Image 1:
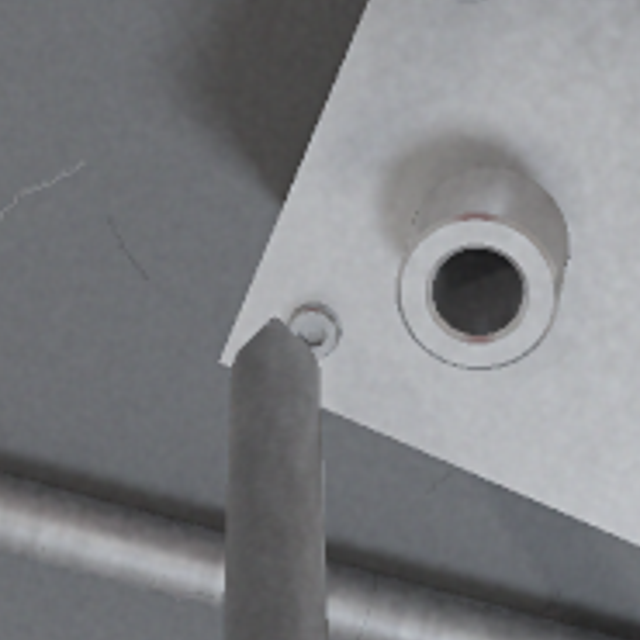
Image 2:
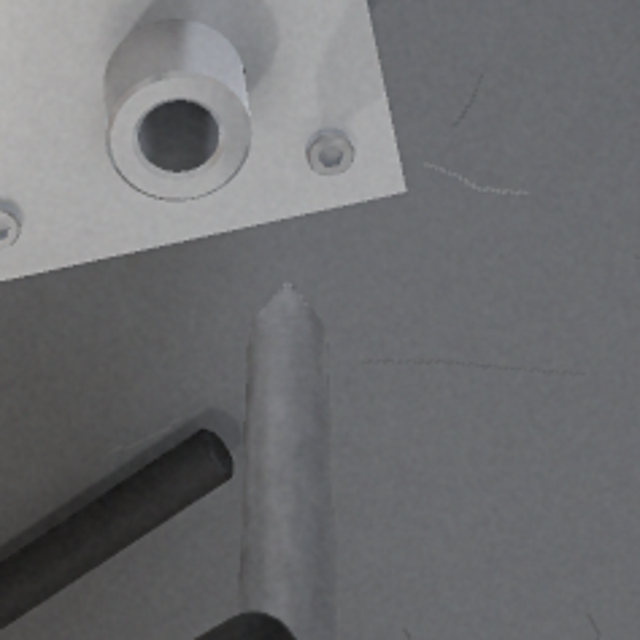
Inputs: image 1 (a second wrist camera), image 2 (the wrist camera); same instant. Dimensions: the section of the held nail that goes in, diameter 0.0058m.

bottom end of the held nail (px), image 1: [275, 323]
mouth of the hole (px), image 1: [476, 294]
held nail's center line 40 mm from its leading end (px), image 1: [275, 595]
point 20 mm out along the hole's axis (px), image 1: [447, 412]
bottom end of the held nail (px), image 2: [287, 287]
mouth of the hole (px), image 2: [179, 139]
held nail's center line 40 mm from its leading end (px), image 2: [288, 578]
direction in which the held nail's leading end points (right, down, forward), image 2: [0.00, -0.24, 0.97]
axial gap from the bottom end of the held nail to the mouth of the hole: 4.9 mm
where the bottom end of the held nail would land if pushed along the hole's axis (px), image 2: [282, 254]
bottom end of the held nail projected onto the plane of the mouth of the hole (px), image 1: [286, 296]

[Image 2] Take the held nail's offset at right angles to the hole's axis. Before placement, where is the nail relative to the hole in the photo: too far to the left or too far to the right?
It's too far to the right.

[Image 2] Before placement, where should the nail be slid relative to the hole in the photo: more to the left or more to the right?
It should be slid more to the left.

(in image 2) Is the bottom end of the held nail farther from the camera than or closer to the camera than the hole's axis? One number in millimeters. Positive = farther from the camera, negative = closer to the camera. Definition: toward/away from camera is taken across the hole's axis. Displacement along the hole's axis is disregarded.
11.3

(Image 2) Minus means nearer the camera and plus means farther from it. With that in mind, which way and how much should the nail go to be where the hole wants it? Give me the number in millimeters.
-11.3 mm

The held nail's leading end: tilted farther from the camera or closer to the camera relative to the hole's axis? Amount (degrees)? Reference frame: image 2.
farther, 8°

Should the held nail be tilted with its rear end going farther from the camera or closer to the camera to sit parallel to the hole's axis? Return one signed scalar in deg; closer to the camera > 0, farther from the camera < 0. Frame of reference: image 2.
-8

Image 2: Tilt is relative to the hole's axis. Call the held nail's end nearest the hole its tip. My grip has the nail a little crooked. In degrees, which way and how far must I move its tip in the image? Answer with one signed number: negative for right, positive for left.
4°

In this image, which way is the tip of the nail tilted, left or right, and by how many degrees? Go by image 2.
Right, 4 degrees

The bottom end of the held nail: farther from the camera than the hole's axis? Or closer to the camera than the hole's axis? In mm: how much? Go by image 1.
farther, 4.5 mm
